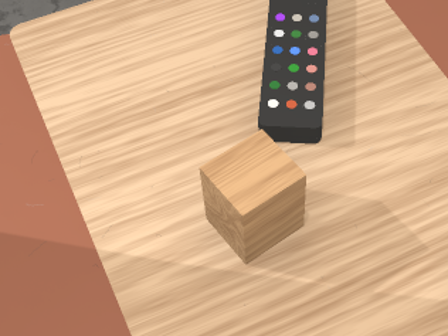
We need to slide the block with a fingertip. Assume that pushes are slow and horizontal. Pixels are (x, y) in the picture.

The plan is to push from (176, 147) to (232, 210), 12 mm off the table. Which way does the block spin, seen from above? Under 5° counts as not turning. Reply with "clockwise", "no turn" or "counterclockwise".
counterclockwise
